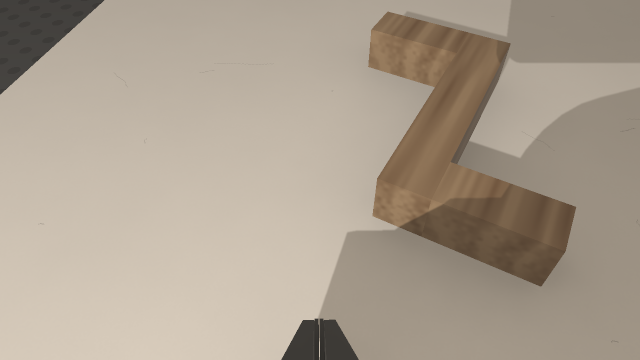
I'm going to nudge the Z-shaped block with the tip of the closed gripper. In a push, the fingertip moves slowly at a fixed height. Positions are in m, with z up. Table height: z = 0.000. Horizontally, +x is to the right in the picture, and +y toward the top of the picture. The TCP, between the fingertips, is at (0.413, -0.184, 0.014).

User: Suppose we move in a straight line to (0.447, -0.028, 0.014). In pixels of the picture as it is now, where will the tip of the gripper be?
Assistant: (390, 21)

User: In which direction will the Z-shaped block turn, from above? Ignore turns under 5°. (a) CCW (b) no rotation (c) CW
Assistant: c
